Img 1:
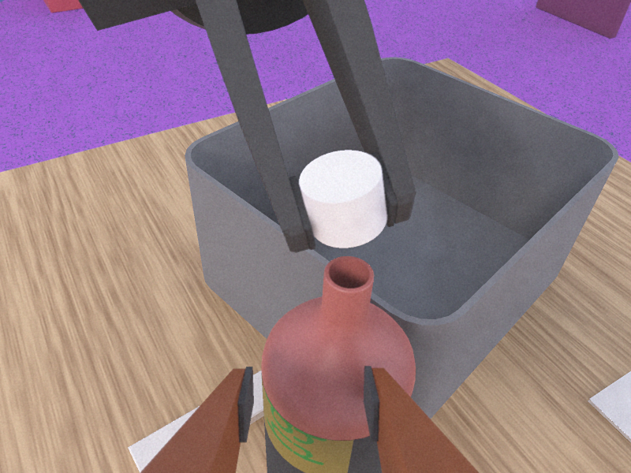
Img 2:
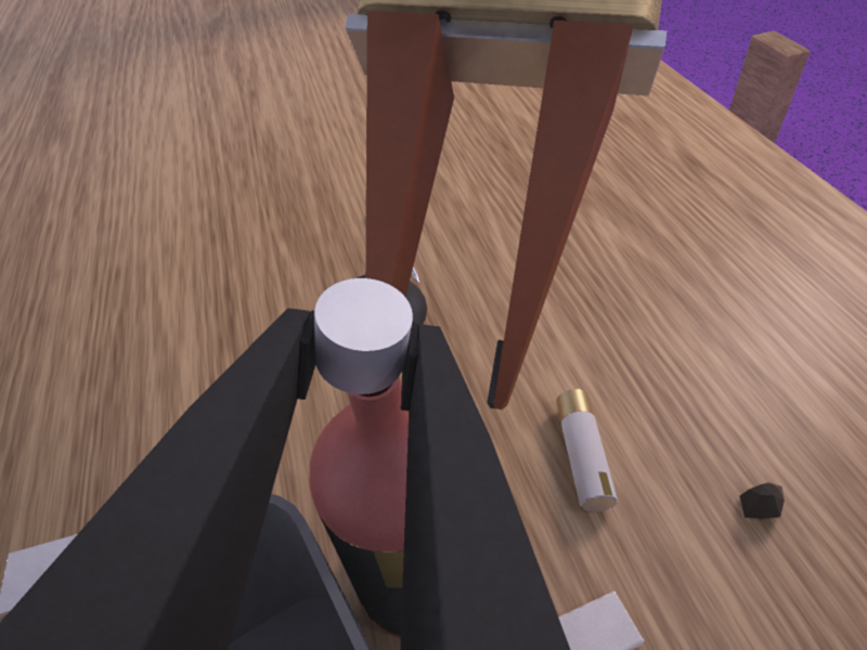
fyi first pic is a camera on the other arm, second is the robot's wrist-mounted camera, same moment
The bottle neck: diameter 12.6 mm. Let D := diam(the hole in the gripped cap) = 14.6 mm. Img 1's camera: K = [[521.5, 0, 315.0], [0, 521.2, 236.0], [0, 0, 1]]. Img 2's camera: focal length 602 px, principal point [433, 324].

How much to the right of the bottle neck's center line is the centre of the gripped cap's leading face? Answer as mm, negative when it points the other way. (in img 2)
-1.4
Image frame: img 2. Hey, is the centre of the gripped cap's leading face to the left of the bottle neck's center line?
yes
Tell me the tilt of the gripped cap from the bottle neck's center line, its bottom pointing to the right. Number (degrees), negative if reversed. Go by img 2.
-12
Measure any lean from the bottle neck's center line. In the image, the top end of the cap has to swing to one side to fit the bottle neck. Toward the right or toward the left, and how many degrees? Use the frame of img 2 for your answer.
Toward the left, 12°
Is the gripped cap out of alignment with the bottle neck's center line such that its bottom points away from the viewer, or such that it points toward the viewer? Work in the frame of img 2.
away
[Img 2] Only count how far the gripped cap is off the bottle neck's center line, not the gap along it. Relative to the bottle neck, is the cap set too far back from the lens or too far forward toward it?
Too far forward toward the lens, 4.6 mm.
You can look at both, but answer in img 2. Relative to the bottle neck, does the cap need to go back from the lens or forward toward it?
Back from the lens, 4.6 mm.
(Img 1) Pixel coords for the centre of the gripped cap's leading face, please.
[348, 220]
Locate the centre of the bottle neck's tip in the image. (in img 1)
[349, 273]
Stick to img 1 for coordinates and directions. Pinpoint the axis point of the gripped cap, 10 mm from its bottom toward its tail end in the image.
[342, 189]
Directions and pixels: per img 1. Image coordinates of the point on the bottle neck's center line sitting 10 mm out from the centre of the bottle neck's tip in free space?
[352, 244]
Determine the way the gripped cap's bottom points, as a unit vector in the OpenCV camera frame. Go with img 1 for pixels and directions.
[0.18, 0.70, 0.69]
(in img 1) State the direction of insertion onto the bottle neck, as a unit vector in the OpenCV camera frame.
[-0.04, 0.73, 0.68]
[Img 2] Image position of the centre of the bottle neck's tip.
[372, 378]
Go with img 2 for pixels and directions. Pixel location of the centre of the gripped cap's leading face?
[360, 358]
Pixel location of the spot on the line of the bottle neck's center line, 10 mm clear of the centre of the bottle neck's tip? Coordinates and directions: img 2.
[365, 350]
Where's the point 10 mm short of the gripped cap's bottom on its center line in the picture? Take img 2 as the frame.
[363, 326]
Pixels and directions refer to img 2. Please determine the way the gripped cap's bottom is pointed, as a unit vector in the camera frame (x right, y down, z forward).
[-0.15, 0.65, 0.74]
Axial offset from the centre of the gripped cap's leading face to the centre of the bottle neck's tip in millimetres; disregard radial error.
13.3 mm
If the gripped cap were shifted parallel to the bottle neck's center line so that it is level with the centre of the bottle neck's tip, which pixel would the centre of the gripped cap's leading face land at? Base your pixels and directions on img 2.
[369, 395]
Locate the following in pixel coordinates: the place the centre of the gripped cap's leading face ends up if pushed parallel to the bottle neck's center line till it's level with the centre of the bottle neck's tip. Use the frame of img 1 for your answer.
[344, 259]
